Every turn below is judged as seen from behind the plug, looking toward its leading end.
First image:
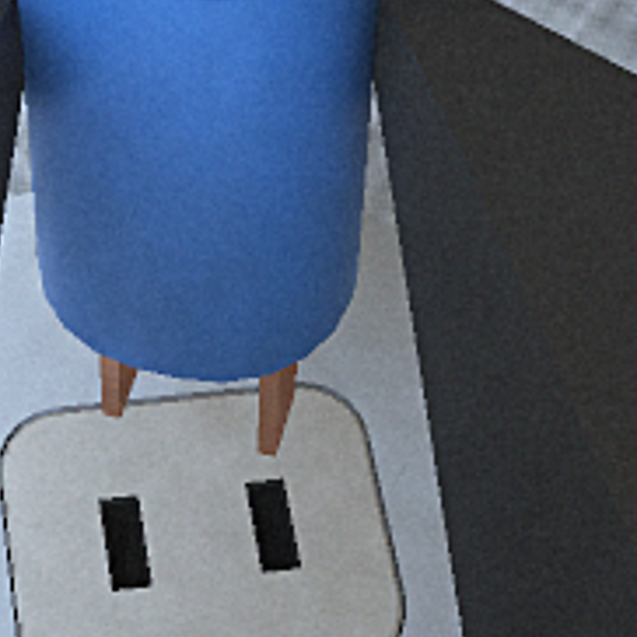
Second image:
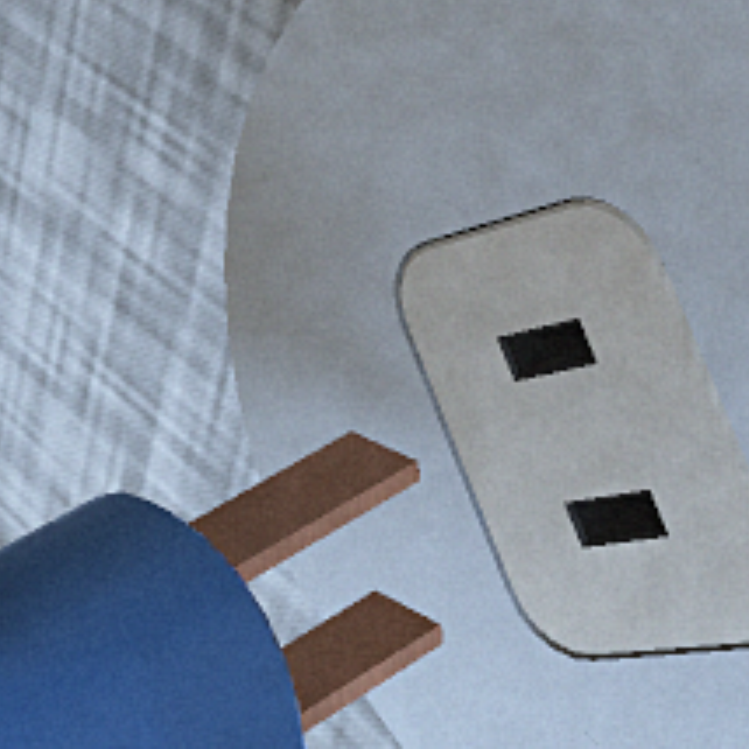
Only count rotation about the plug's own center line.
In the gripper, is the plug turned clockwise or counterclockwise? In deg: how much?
Clockwise, 16 degrees
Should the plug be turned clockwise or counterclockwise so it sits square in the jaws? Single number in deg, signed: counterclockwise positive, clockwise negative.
16
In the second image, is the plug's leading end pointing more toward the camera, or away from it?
Away
